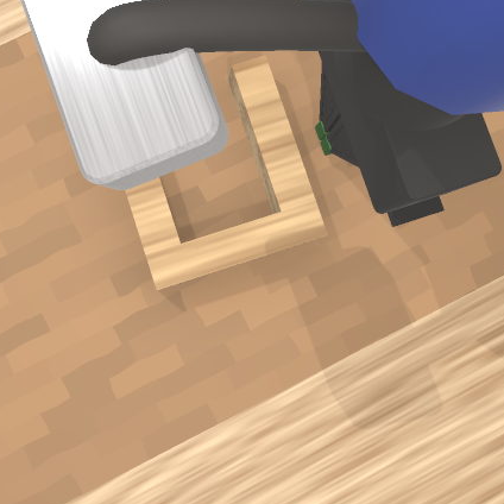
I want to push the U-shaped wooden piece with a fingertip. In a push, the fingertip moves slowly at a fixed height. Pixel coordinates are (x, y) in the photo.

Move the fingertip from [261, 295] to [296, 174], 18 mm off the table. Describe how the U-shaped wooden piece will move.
It slides, and turns counterclockwise by about 30° (seen from above).
